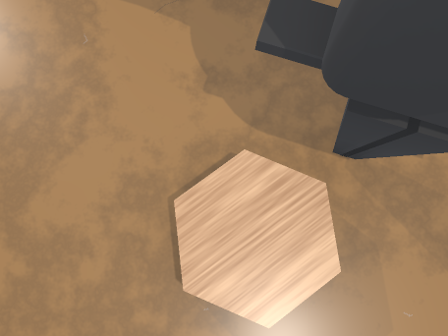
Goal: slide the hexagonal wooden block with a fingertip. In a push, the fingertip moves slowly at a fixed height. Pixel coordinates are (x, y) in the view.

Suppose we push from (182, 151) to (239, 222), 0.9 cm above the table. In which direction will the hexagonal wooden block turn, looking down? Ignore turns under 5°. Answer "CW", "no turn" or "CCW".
no turn
